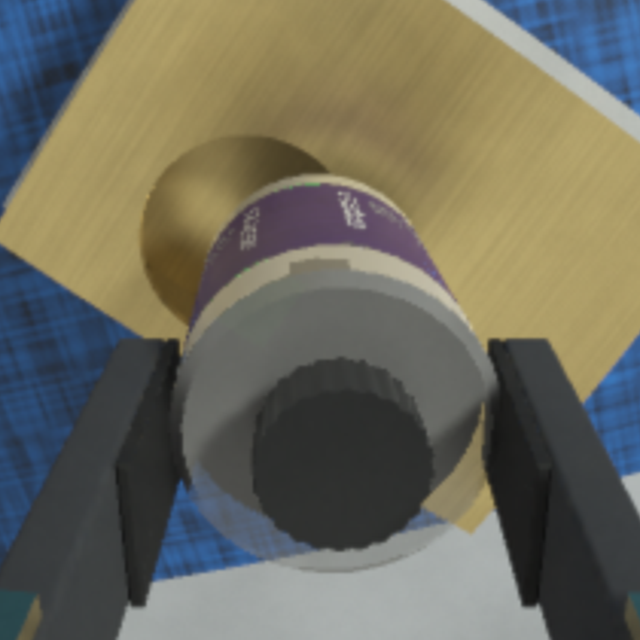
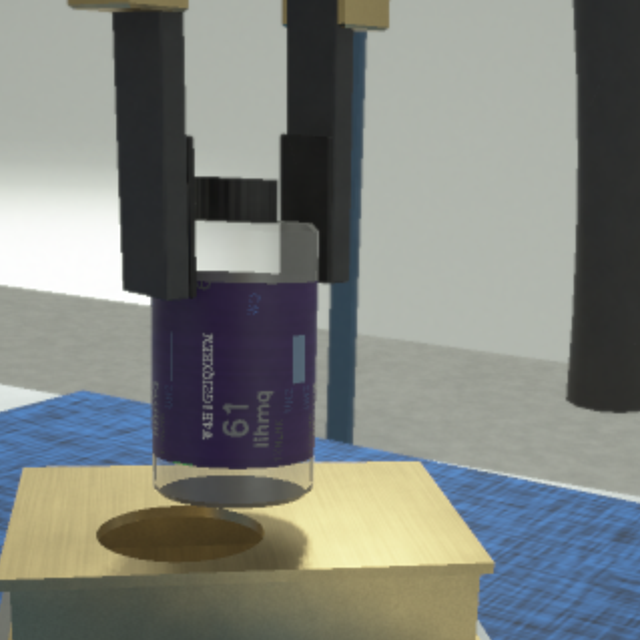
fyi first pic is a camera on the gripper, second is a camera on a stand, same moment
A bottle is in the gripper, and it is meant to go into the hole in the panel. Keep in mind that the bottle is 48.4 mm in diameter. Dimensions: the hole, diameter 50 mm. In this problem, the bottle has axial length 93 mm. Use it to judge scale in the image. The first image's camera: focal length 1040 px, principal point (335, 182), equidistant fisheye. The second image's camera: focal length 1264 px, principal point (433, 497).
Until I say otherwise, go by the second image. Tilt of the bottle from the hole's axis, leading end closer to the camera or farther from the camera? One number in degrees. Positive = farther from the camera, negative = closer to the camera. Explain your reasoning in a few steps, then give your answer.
If it were straight, the bottle would be seen about 72° from end-on
It's seen about 77° from end-on
Its back end leans 77 - 72 = 5° farther from the camera, so its leading end points closer to the camera
Final answer: -5

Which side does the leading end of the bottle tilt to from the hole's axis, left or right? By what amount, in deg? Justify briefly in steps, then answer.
Leading end at (233, 490)
50 mm back along its center line: (234, 326)
If it were straight, that would be at (234, 328)
The difference has a component of 1.0 px right
At about 3.43 px/mm, that's 1.0 / 3.43 = 0.3 mm
Its back end leans asin(0.3 / 50) = 0° that way
Final answer: 0°

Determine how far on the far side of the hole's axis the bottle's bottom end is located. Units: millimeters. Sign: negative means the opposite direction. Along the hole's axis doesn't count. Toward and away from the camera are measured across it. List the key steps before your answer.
The second image: leading end at (233, 490), hole at (181, 532)
The first image: leading end at (316, 283), hole at (247, 243)
Let g be the gap along the axis, d the offset away from the second image's camera, and s the offset to the right in the second image
s ≈ 15.7 mm
In the second image it looks 12.4 mm out along the axis: 0.94 g + 0.34 d - 0.01 s = 12.4
In the first image it looks 4.4 mm out along the axis: 0.31 g - 0.88 d + 0.35 s = 4.4
Solving: g = 11.4 mm, d = 5.3 mm
Final answer: +5.3
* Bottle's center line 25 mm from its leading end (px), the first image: (321, 318)
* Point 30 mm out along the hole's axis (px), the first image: (235, 287)
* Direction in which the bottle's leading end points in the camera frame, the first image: [-0.06, -0.18, 0.98]
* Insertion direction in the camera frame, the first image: [0.00, -0.24, 0.97]
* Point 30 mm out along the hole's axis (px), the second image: (180, 436)
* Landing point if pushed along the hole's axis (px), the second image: (233, 525)
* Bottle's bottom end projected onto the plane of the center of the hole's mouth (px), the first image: (317, 266)

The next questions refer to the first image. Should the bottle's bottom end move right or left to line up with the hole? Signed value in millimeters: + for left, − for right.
+16.3

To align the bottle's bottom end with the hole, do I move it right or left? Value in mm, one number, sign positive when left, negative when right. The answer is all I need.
+16.3
